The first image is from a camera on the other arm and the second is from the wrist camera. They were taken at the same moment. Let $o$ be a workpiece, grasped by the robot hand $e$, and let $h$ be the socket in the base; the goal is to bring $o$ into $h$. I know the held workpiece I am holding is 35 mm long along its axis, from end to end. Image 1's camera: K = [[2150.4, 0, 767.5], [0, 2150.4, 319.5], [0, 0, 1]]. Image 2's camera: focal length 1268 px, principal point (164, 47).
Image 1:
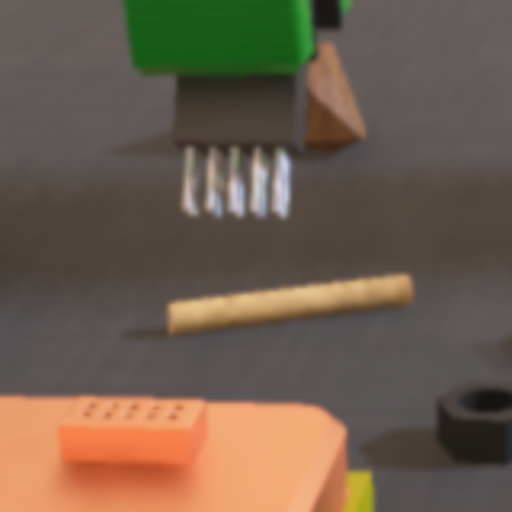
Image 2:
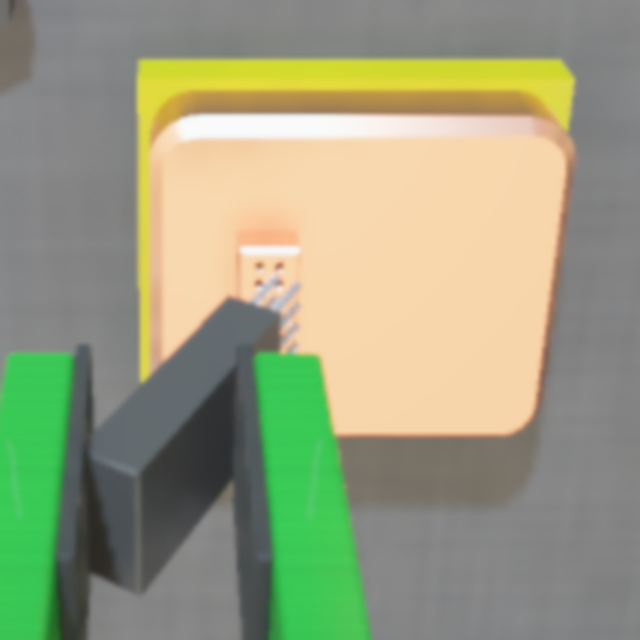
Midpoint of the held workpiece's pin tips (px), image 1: (235, 213)
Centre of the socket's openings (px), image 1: (132, 410)
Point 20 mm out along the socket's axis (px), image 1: (118, 251)
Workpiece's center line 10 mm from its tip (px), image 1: (239, 128)
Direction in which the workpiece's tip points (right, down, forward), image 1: [-0.02, 0.99, -0.16]
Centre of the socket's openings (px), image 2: (268, 300)
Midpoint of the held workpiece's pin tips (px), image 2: (285, 321)
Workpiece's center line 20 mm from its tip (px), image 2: (193, 427)
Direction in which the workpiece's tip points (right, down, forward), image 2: [0.51, -0.33, 0.79]
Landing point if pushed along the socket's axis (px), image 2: (268, 208)
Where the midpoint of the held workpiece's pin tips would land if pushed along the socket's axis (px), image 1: (248, 412)

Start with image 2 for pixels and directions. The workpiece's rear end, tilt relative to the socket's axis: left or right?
Left

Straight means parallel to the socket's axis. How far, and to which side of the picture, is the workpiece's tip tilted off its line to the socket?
30.6° to the right

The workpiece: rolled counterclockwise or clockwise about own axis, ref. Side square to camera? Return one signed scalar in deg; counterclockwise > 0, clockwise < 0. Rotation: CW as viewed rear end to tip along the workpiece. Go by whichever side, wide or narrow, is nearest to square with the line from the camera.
+31.0

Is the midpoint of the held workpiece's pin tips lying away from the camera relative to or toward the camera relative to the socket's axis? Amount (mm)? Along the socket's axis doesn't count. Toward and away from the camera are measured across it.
Toward, 13.6 mm

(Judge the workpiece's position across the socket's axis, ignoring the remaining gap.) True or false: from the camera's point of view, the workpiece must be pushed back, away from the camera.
True

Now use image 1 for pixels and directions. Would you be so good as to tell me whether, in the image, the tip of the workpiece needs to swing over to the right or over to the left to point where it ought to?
It needs to swing 7.5° over to the right.

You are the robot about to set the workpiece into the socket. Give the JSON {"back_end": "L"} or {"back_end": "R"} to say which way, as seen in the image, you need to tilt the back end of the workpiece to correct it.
{"back_end": "L"}
